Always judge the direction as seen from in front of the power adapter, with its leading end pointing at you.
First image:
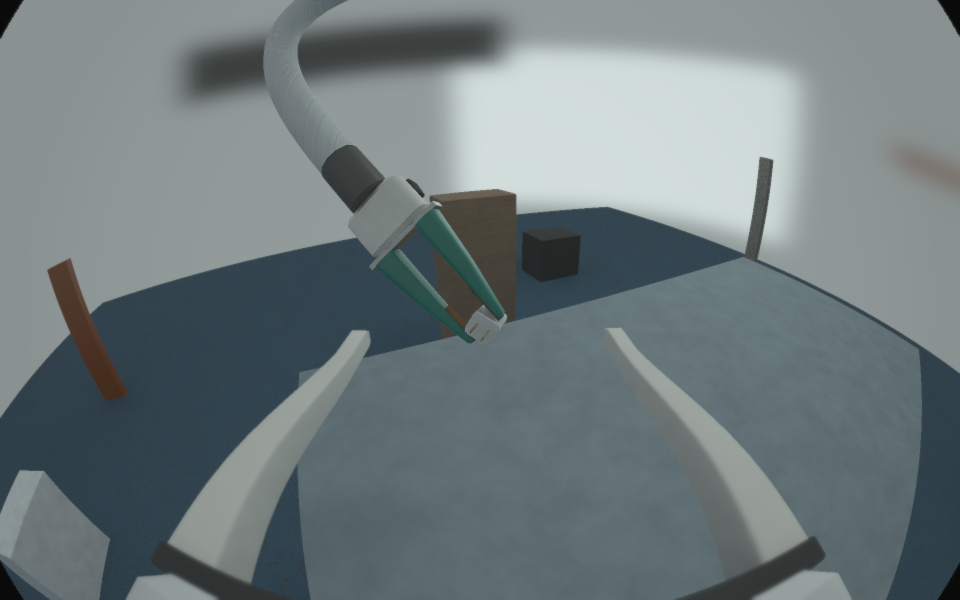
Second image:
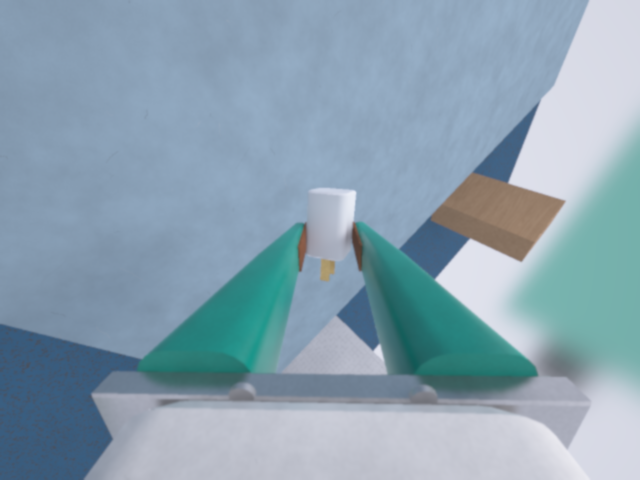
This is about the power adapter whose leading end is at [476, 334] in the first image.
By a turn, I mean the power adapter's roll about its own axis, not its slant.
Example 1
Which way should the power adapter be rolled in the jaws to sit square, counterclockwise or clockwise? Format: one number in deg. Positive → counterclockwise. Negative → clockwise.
-17

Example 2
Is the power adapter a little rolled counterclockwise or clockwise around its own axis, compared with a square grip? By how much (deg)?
17° counterclockwise
